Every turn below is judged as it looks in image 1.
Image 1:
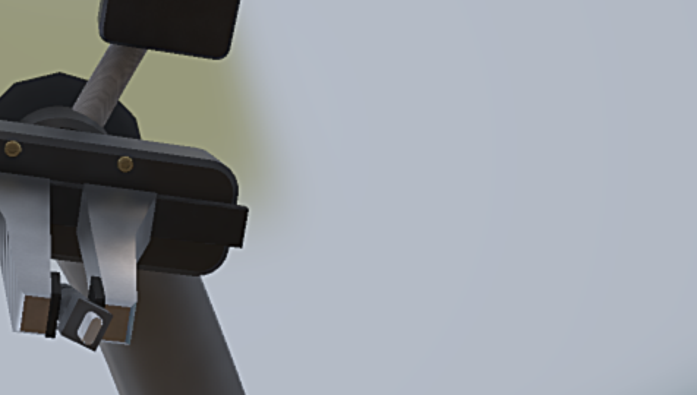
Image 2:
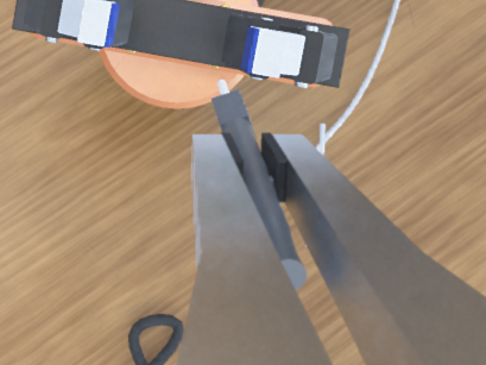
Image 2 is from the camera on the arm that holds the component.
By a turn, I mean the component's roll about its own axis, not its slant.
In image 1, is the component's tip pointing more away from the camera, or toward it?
Toward
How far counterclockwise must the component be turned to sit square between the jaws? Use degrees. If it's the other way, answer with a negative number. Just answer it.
20
